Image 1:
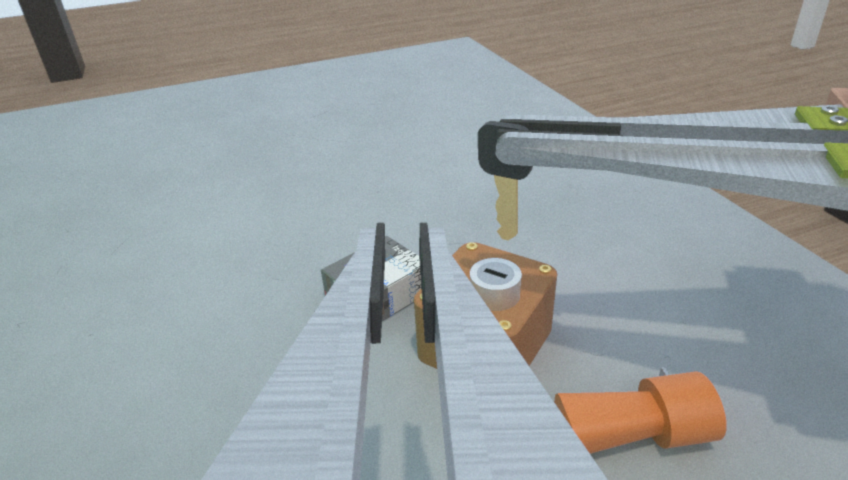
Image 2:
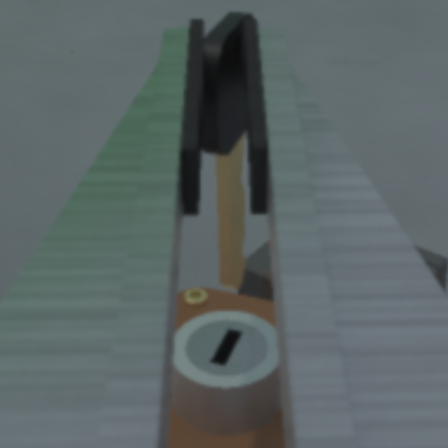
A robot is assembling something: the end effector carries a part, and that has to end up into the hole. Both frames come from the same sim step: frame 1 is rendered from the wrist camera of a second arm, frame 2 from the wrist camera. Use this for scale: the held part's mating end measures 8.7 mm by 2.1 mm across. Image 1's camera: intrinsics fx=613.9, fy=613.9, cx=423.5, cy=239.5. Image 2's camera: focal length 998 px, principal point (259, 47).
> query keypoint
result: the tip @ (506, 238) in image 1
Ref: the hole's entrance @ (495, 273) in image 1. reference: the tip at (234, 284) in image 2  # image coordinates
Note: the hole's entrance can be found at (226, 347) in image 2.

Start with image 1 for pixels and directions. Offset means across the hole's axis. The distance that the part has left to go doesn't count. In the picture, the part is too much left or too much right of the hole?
Too much right

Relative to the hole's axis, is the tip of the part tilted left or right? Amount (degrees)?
3 degrees right

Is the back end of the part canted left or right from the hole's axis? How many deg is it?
3 degrees left

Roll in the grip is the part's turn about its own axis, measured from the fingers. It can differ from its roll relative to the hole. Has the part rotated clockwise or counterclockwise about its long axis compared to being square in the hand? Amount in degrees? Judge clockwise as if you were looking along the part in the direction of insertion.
19 degrees clockwise

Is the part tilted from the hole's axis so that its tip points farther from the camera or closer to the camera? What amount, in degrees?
1 degree farther
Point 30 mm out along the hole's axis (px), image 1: (497, 208)
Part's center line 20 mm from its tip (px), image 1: (505, 193)
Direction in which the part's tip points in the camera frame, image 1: [0.09, 0.81, 0.58]
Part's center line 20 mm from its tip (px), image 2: (231, 179)
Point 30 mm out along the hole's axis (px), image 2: (225, 202)
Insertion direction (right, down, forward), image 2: [-0.01, 0.92, 0.40]
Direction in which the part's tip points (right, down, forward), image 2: [0.01, 0.93, 0.36]
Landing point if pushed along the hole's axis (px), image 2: (234, 360)
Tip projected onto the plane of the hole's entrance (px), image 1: (504, 272)
